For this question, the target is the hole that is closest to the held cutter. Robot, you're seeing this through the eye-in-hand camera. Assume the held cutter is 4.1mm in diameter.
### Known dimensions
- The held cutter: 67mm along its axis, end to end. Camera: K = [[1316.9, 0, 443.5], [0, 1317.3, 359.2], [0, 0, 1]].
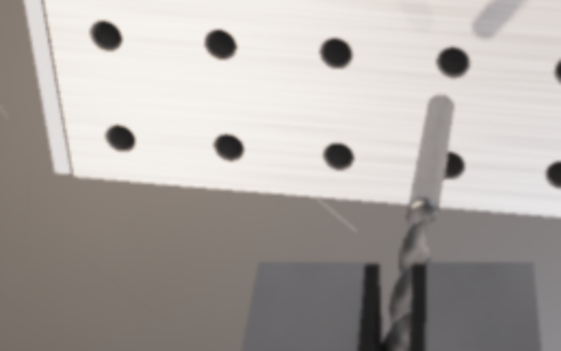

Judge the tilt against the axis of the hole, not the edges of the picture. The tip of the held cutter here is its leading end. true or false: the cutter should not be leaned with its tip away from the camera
true

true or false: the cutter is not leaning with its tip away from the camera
false

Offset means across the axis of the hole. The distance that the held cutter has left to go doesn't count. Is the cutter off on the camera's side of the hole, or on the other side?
the other side

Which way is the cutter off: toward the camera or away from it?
Away from the camera, 0.6 mm.
